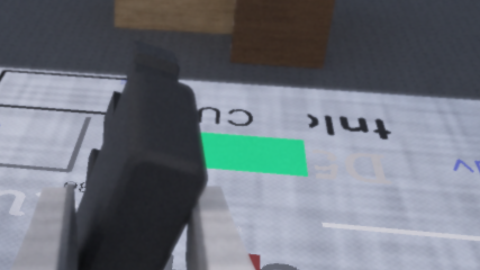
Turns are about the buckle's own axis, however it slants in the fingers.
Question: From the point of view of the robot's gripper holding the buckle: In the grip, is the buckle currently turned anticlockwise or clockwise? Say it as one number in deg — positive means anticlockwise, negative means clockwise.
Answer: -19

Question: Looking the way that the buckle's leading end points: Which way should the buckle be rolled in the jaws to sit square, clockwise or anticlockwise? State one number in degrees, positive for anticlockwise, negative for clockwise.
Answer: +19

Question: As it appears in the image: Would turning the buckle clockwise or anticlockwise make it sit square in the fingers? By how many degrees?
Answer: Anticlockwise, 19°

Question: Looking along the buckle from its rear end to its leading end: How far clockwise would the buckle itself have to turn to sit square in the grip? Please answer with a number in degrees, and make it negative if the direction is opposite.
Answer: -19
